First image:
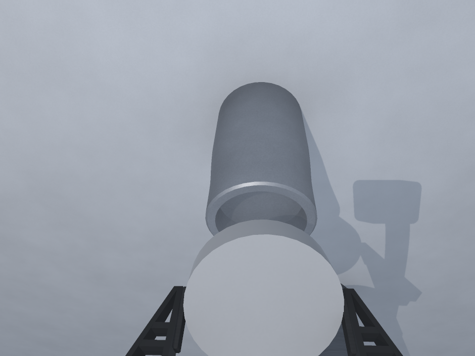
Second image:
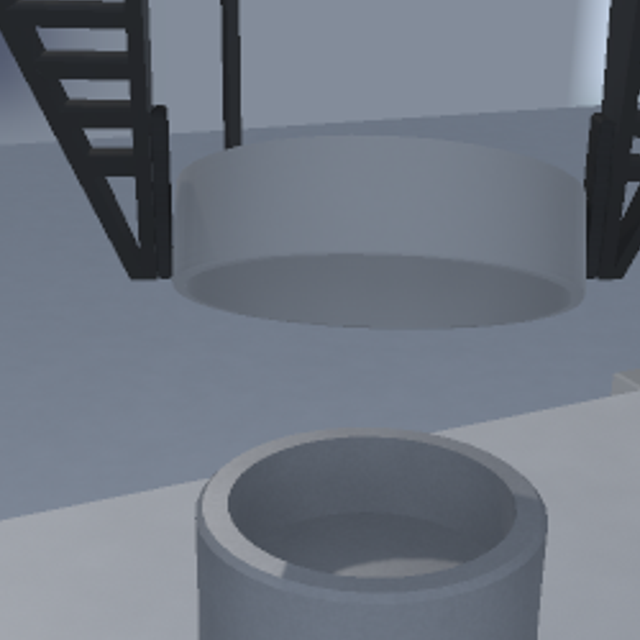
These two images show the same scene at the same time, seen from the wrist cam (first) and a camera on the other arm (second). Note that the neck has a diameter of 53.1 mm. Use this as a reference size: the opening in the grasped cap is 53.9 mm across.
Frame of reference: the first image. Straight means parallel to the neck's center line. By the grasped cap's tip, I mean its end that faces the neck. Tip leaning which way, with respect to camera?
Away from the camera.
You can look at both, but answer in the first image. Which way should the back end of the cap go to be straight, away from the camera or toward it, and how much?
Away from the camera, 29 degrees.
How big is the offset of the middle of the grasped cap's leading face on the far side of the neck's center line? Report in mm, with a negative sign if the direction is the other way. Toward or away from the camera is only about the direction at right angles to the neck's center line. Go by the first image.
-0.2
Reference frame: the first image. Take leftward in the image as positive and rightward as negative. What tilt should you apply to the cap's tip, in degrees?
-3°
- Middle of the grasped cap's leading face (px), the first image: (261, 286)
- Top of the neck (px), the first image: (260, 223)
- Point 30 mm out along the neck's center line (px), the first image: (261, 281)
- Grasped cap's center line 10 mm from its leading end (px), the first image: (262, 301)
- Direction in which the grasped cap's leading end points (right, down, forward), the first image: [0.01, -0.24, 0.97]
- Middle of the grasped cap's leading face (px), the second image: (379, 297)
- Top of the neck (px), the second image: (372, 499)
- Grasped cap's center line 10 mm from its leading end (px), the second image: (381, 227)
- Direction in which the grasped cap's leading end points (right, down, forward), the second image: [-0.03, 1.00, -0.09]
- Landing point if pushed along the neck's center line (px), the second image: (372, 499)
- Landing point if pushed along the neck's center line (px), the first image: (260, 223)
